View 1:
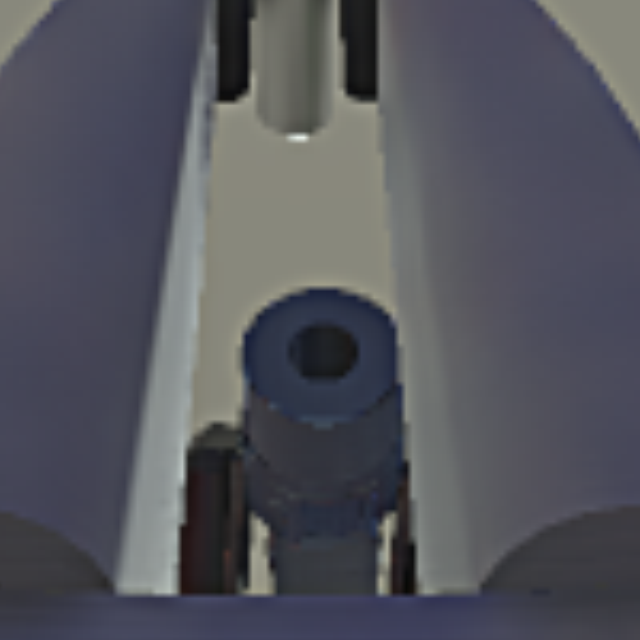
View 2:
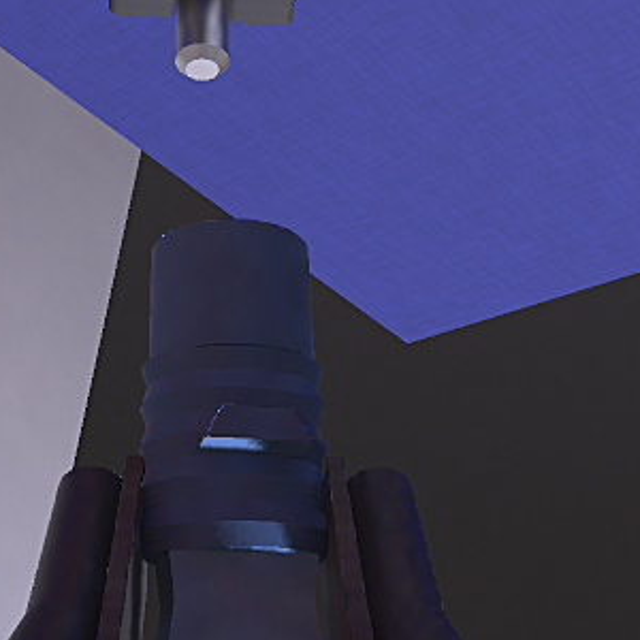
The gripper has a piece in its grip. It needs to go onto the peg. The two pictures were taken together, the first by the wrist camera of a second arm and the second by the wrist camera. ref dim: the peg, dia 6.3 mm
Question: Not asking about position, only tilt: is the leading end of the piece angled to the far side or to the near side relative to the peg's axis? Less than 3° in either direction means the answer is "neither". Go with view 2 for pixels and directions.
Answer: near side
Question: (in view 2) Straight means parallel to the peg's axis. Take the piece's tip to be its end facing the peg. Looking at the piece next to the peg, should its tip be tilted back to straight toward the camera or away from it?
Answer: Its tip should be tilted back away from the camera.
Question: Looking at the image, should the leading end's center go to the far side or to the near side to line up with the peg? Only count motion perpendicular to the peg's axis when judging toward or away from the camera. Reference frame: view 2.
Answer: far side
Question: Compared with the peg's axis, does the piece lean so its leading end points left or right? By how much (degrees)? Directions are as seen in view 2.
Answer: left, 1°
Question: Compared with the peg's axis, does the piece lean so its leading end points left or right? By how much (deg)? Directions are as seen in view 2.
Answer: left, 1°
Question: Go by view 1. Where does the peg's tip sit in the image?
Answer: (295, 121)
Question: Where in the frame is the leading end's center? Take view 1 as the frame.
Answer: (323, 352)
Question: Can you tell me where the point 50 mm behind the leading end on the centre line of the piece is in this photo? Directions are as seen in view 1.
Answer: (324, 573)
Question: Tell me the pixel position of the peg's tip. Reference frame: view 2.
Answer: (202, 69)
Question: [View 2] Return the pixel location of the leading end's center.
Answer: (229, 251)
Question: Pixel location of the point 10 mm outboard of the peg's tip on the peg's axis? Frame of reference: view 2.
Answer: (201, 138)
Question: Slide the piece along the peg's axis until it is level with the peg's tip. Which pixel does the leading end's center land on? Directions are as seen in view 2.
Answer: (228, 54)
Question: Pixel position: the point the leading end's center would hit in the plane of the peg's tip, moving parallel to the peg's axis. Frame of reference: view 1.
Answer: (329, 145)
